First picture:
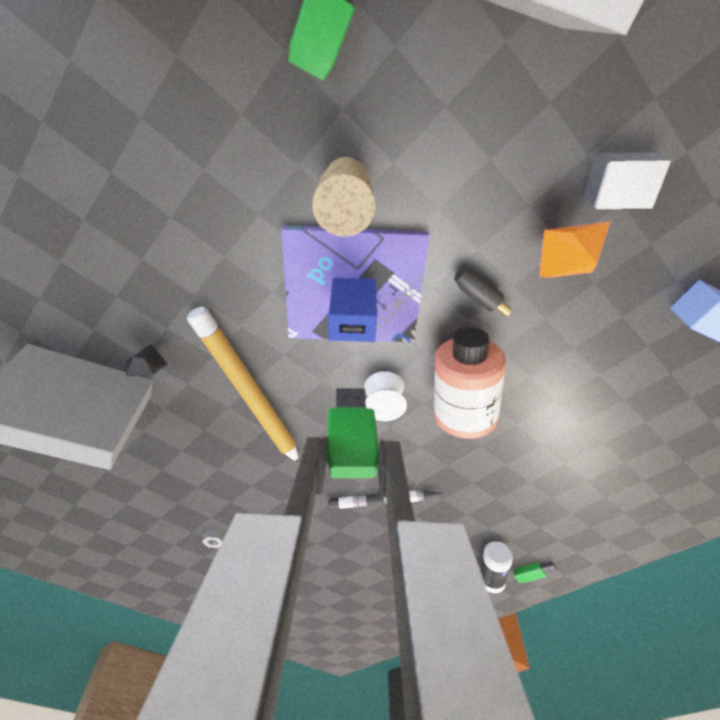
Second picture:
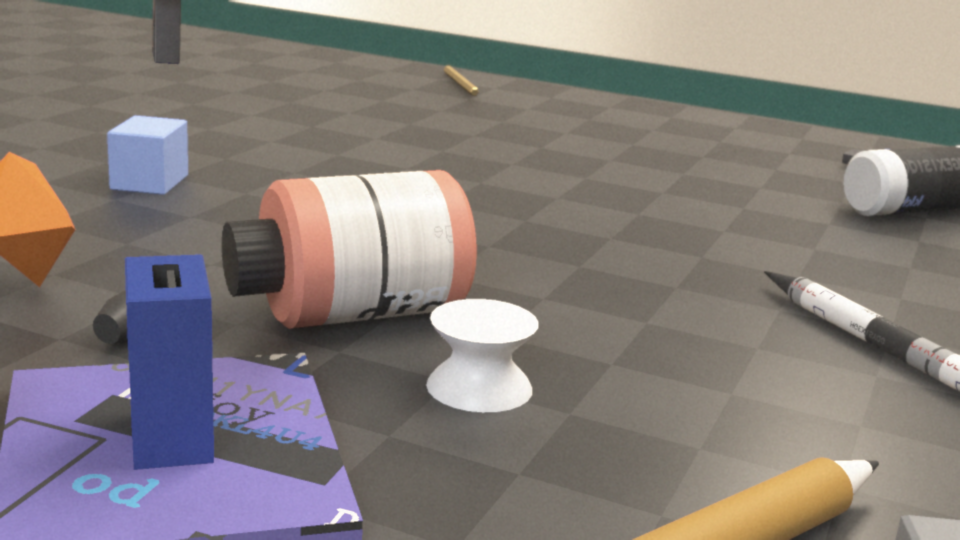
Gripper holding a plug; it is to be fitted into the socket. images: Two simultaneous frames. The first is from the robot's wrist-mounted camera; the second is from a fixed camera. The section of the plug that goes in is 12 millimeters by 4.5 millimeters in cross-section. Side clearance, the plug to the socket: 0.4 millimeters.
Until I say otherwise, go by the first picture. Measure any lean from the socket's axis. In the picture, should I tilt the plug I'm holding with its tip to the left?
No
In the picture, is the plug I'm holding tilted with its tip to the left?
Yes
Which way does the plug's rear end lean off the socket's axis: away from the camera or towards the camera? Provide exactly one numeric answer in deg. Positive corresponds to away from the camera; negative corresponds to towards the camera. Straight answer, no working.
+3
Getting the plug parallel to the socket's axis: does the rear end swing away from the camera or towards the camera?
Towards
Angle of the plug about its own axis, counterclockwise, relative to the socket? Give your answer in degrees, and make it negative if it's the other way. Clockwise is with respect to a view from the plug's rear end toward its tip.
0
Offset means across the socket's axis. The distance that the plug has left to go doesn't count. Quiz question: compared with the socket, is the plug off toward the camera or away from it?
Away from it
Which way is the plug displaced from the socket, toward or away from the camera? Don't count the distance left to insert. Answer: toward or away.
away
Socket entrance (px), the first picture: (352, 328)
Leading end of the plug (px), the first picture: (350, 391)
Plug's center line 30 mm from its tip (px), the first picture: (352, 451)
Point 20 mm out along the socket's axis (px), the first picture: (351, 354)
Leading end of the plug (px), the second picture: (165, 58)
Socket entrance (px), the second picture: (166, 275)
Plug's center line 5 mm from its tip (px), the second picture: (166, 31)
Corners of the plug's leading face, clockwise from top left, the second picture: (152, 53), (176, 54), (180, 64), (154, 63)
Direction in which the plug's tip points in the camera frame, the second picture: [-0.10, 0.95, 0.31]
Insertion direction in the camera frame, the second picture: [-0.07, 0.93, 0.36]
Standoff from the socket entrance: 43.1 mm
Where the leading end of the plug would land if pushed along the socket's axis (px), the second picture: (172, 275)
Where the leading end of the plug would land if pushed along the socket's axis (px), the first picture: (352, 330)
